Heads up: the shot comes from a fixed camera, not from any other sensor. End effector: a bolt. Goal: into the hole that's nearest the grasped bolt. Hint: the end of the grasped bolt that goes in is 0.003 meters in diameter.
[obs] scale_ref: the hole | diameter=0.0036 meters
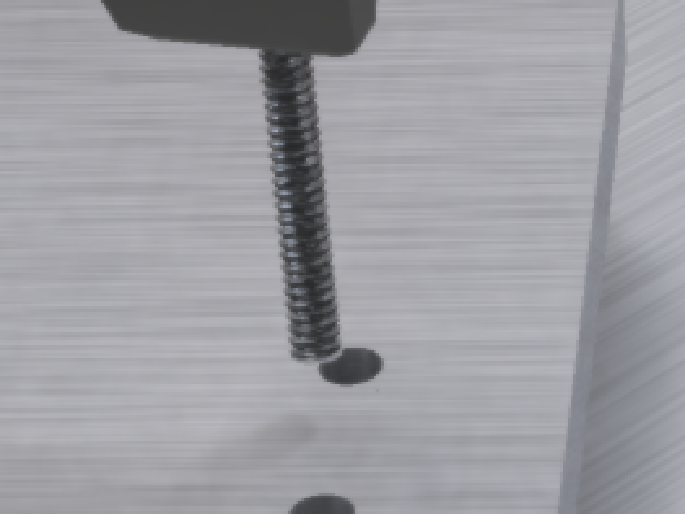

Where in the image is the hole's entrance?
[350, 366]
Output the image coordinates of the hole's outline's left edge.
[318, 369]
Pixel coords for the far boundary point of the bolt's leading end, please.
[315, 347]
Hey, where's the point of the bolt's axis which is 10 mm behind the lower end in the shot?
[298, 180]
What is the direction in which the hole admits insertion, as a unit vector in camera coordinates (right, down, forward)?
[0.06, 0.85, 0.51]
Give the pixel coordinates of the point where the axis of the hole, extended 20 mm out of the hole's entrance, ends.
[317, 56]
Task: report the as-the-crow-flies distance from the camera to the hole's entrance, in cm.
23.9 cm
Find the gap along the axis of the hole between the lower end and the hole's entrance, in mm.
3 mm
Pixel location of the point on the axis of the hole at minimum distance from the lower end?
[345, 315]
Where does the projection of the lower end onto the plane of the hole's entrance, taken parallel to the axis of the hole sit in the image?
[322, 406]
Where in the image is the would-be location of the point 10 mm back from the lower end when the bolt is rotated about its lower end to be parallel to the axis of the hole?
[299, 201]
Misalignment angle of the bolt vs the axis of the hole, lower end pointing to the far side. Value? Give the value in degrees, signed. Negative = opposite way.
-15
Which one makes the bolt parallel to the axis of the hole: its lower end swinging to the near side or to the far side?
far side
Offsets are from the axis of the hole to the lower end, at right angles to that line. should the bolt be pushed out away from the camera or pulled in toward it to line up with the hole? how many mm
pushed out away from the camera, 4 mm
